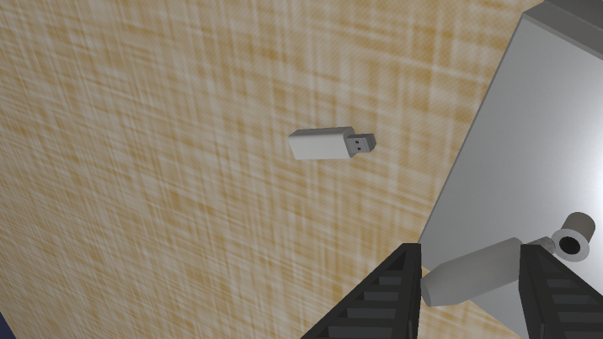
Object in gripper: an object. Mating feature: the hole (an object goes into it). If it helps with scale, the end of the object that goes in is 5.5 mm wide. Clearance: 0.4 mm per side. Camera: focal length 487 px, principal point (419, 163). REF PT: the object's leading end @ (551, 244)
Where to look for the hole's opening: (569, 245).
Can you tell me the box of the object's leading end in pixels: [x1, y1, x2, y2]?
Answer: [546, 238, 555, 250]
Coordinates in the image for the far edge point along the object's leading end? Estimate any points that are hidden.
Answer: (549, 248)
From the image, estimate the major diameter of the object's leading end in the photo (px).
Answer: 14 px
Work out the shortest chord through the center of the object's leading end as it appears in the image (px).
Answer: 7 px
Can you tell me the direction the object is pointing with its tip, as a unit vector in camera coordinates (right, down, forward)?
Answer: [0.90, -0.25, 0.35]
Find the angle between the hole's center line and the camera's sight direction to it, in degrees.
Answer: 38°
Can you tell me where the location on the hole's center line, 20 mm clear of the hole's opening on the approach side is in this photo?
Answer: (548, 286)
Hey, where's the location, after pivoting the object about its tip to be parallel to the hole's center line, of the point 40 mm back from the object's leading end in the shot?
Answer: (497, 338)
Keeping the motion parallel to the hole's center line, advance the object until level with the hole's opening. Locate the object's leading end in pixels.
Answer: (553, 239)
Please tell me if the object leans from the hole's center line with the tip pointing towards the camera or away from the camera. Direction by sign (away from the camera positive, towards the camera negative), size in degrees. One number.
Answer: -13
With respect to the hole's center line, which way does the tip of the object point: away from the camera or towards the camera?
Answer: Towards
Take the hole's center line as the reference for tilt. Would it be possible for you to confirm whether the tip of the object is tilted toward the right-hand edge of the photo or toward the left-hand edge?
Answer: It is tilted toward the right-hand edge.
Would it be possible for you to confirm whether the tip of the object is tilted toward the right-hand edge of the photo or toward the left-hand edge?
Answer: It is tilted toward the right-hand edge.
